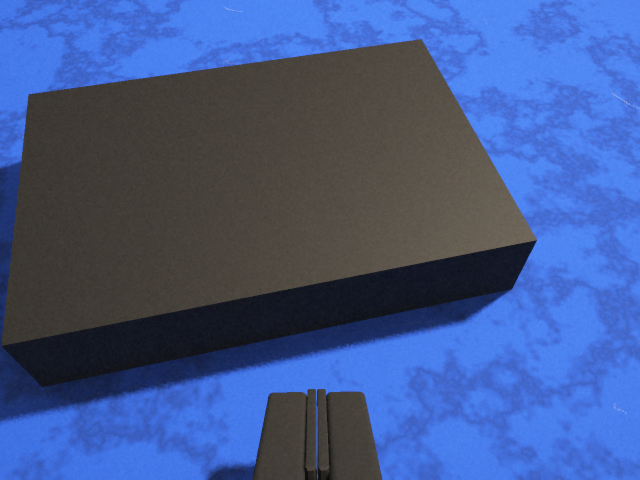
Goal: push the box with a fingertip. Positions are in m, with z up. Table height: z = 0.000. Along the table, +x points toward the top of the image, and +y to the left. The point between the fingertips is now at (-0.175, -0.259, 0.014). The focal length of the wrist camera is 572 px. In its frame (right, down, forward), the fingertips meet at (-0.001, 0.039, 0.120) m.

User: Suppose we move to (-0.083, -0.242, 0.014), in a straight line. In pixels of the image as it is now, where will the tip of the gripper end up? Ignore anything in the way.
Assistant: (263, 128)

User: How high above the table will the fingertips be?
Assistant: 0.014 m

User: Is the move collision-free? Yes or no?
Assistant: No

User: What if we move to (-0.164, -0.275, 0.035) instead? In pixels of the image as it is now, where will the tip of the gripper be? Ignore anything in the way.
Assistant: (399, 333)
